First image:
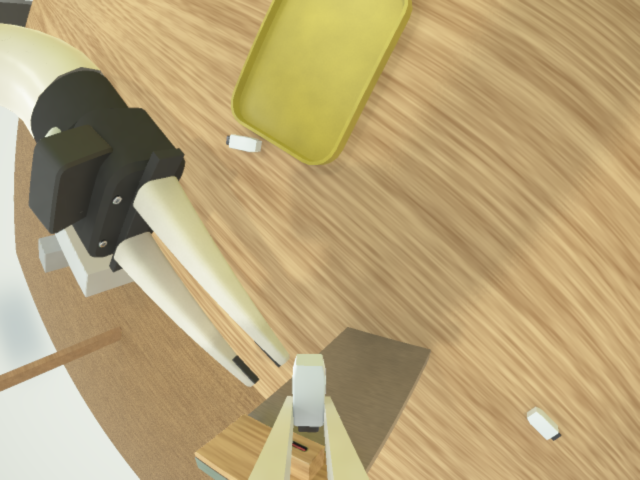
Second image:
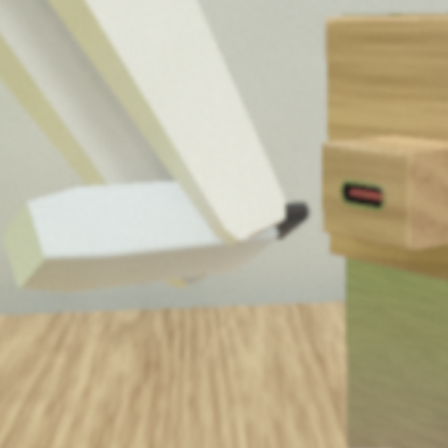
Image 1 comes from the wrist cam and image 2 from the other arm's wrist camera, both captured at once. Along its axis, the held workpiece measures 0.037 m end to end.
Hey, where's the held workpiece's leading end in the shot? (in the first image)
(308, 430)

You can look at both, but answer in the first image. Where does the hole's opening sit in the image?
(298, 446)

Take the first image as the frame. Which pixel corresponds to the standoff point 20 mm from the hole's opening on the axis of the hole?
(298, 412)

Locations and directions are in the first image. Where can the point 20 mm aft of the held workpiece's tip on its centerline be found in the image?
(308, 395)

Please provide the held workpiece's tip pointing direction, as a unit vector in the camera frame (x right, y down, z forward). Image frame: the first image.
[-0.03, 0.96, 0.29]

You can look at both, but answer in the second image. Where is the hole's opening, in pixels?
(362, 195)

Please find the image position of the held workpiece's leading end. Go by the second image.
(293, 220)

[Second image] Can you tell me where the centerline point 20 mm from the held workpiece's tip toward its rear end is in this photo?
(157, 233)

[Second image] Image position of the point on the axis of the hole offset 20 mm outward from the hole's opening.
(237, 211)

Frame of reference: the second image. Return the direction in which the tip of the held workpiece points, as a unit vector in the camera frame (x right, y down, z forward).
[0.76, -0.18, 0.62]

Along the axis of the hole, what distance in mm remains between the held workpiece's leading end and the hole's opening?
9 mm

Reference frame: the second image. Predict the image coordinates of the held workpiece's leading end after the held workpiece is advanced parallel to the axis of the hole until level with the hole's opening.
(348, 212)

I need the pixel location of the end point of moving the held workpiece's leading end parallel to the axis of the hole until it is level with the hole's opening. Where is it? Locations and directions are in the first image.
(307, 445)

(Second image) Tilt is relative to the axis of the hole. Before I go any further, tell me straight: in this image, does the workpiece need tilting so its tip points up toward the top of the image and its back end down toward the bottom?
Yes

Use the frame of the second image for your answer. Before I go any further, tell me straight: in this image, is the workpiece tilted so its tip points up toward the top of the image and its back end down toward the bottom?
No

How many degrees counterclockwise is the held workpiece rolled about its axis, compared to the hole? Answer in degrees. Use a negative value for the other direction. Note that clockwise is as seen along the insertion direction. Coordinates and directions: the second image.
32

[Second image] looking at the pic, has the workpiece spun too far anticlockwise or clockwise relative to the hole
anticlockwise

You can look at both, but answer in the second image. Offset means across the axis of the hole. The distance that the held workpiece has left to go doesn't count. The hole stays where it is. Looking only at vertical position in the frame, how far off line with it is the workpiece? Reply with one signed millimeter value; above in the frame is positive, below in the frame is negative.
-2 mm

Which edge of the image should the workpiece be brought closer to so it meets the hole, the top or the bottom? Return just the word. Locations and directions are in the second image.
top

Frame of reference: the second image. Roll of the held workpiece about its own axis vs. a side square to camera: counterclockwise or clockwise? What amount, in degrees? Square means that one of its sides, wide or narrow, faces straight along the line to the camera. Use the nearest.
21° counterclockwise

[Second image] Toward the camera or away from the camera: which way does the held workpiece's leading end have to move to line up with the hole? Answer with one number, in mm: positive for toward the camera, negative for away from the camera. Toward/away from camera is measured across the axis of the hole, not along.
3

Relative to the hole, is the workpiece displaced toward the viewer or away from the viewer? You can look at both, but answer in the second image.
Away from the viewer

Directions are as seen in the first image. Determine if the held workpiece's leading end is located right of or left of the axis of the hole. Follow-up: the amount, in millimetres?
4 mm right
